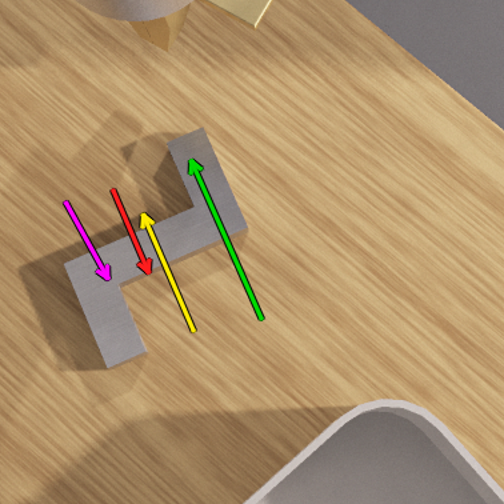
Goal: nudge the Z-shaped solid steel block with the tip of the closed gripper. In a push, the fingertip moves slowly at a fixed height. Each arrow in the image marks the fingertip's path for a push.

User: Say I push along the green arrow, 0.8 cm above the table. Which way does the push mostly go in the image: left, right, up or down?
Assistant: up

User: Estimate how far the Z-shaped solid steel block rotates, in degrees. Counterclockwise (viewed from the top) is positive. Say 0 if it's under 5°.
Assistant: 42
